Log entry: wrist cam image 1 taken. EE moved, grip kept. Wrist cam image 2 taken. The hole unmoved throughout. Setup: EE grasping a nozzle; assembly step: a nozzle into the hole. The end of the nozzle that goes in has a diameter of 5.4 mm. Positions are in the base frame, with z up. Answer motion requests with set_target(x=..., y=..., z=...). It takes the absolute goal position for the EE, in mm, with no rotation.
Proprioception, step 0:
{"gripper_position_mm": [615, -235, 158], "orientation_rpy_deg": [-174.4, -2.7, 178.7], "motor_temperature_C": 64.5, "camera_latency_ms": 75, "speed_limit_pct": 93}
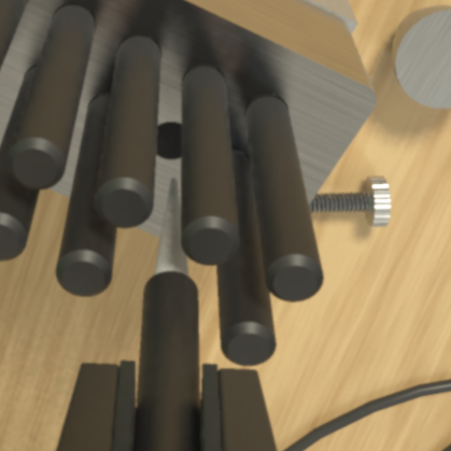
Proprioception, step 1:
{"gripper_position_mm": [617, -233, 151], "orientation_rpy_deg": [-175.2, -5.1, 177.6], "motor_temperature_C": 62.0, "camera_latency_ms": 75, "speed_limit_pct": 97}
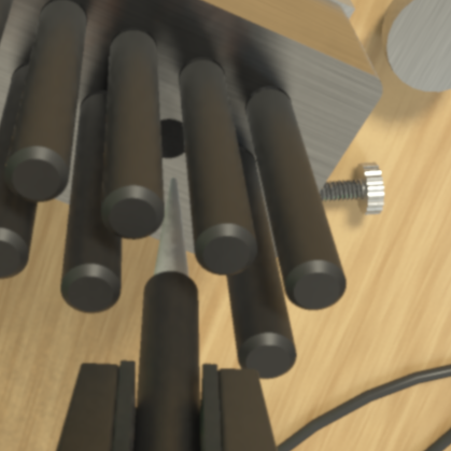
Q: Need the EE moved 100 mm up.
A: set_target(x=617, y=-233, z=251)
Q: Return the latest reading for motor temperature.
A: 62.0 C
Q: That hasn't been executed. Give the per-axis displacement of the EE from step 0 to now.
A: [2, 2, -7]
